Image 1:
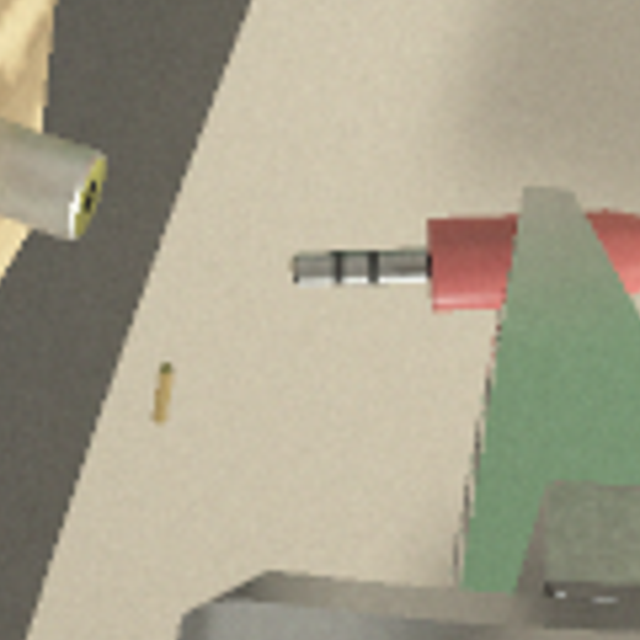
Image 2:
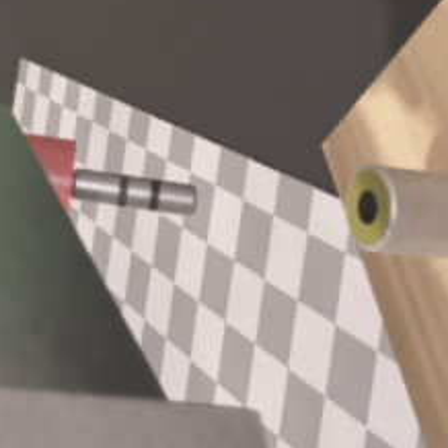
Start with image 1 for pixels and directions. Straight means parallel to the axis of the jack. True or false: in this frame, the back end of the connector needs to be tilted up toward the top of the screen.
False
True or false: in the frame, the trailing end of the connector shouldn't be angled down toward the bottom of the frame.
False
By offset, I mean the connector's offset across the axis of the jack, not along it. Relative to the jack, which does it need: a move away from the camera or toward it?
away
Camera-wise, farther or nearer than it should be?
Nearer
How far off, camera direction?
1.1 mm too close to the camera.
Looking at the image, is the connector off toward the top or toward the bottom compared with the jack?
It's off toward the bottom of the image.
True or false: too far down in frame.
True
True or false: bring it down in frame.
False
